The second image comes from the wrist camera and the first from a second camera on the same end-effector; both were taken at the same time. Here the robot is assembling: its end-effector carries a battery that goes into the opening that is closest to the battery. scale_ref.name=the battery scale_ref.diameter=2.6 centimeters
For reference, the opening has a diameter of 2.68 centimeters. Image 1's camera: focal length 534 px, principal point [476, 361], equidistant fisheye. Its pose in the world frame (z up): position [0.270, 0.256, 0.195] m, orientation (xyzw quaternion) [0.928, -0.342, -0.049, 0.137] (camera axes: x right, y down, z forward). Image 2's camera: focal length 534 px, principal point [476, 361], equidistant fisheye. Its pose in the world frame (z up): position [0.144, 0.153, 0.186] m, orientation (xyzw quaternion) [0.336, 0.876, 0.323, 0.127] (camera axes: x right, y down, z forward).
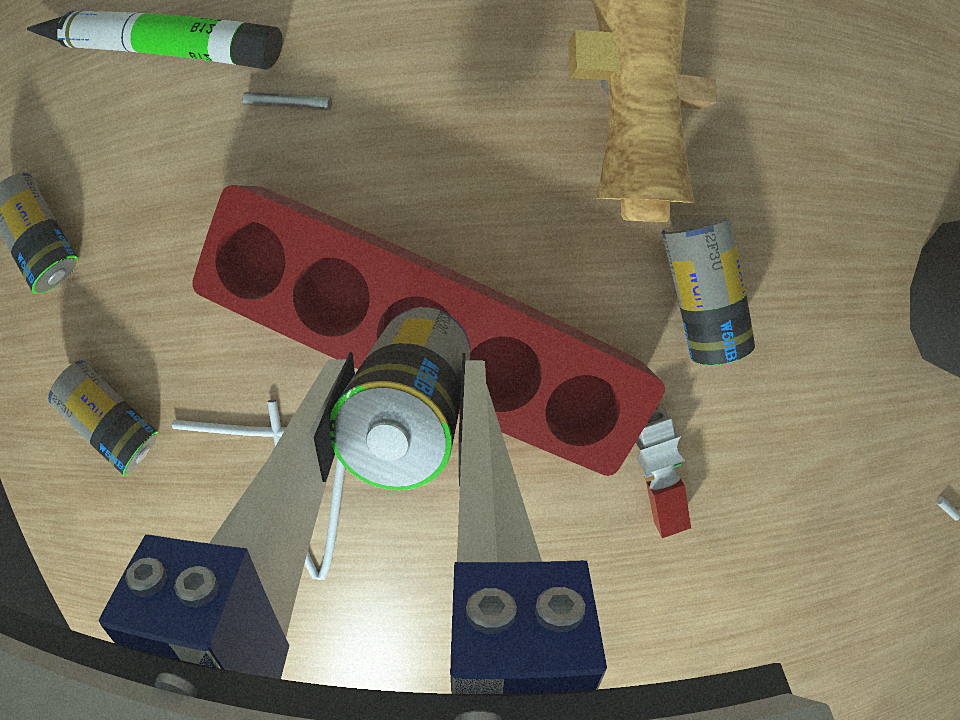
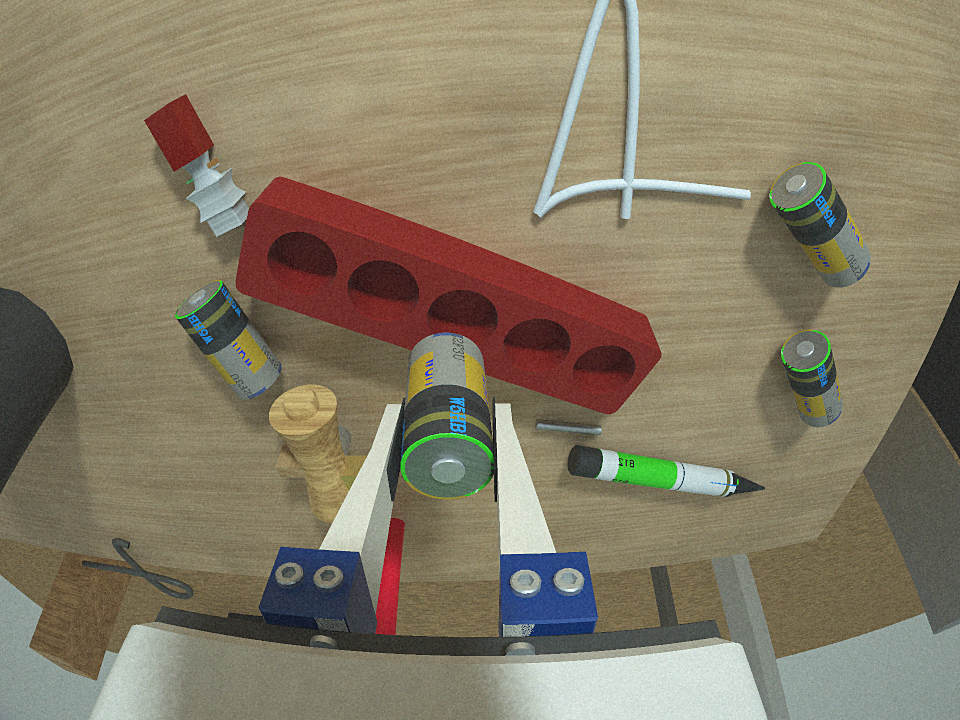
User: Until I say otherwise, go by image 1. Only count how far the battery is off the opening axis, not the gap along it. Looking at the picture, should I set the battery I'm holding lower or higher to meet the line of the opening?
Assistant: lower
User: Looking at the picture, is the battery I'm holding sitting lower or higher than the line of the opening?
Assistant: higher
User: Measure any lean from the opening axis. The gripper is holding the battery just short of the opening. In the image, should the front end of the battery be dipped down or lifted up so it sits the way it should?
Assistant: down
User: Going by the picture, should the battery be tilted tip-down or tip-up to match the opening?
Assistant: tip-down
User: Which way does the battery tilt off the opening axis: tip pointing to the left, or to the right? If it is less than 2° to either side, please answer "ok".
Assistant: right
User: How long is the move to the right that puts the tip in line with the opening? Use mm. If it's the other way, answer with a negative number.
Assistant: -5.2
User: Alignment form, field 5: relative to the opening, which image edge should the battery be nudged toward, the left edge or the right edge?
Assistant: Left edge
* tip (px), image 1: [425, 350]
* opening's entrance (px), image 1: [416, 336]
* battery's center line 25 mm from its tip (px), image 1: [410, 387]
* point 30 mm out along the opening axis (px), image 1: [404, 362]
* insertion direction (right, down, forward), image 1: [0.00, -0.29, 0.96]
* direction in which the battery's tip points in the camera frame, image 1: [0.06, -0.38, 0.92]
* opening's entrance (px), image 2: [462, 319]
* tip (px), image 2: [445, 364]
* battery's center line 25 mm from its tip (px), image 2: [446, 410]
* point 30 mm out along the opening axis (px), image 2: [460, 372]
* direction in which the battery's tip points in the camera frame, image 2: [-0.06, -0.57, 0.82]
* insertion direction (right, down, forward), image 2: [0.01, -0.65, 0.76]
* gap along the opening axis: 23.4 mm
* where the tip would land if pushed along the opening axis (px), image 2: [449, 323]
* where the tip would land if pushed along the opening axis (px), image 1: [431, 331]
